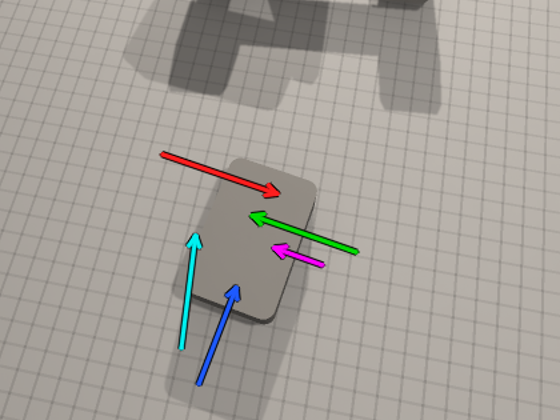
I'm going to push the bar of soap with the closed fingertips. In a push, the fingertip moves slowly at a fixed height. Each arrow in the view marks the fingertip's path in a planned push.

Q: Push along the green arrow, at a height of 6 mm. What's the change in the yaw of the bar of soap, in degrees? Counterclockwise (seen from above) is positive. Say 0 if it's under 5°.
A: 39
